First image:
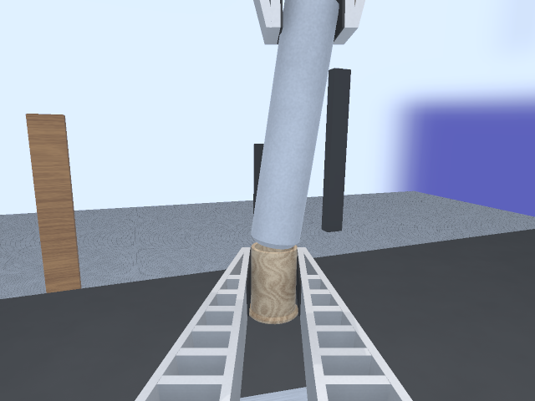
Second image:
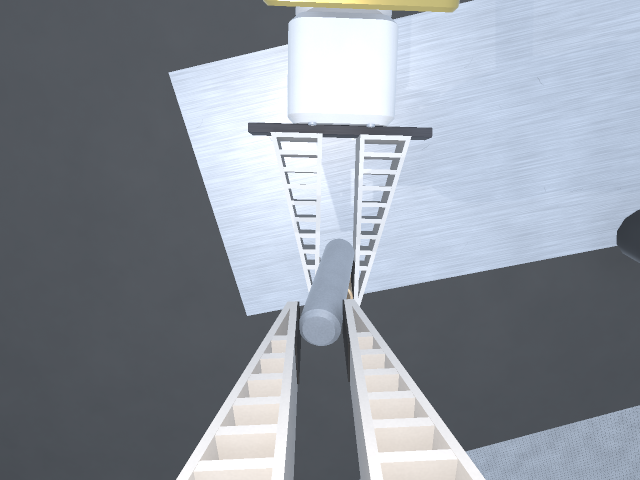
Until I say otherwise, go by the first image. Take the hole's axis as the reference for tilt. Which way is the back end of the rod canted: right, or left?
It's canted right.
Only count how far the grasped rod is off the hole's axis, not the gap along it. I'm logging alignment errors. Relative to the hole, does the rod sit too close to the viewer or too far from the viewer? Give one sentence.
It sits too close to the viewer.
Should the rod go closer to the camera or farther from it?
Farther
